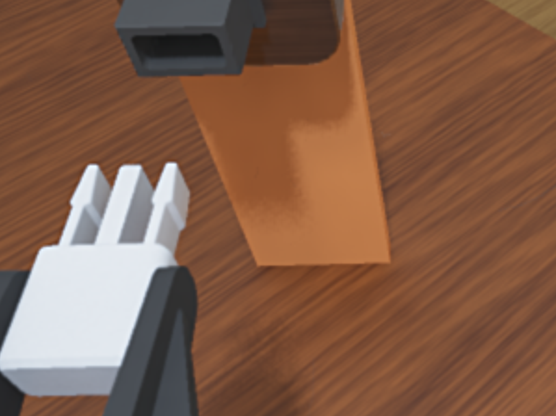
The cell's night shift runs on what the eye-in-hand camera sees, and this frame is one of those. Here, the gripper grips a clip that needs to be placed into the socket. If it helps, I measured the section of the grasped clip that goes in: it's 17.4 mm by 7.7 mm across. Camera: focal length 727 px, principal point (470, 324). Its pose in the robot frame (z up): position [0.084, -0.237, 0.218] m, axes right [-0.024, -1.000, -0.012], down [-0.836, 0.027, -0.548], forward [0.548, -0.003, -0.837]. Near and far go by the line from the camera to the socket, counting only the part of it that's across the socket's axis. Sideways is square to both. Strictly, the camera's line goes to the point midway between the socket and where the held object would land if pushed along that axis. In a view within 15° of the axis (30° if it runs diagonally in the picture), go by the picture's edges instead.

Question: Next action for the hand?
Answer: It's lined up and straight, so guide it straight in.

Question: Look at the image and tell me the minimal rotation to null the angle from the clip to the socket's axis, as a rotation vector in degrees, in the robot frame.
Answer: [0, 0, 0]

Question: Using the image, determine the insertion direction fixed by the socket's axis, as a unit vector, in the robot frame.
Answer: [1.00, 0.00, 0.00]

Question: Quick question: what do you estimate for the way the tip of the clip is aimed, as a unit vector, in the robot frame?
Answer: [1.00, 0.00, 0.00]

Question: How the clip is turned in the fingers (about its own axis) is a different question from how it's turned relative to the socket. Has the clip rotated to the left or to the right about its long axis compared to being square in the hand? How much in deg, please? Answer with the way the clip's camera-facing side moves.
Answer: 0°

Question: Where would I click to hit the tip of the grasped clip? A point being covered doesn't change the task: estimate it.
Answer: (140, 179)

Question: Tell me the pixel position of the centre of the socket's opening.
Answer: (179, 52)

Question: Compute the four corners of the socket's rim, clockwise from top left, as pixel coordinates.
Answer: (128, 35), (216, 33), (228, 67), (144, 69)

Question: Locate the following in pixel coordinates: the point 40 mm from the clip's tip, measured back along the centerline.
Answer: (81, 370)

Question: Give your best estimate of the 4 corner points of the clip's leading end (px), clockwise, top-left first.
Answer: (87, 165), (175, 163), (190, 193), (106, 195)

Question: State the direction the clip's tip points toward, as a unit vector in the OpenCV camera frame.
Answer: [-0.02, -0.84, 0.55]

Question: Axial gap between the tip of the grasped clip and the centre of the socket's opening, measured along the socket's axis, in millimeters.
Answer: 37.0 mm

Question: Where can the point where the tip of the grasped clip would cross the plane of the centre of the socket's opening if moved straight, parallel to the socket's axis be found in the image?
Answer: (179, 52)
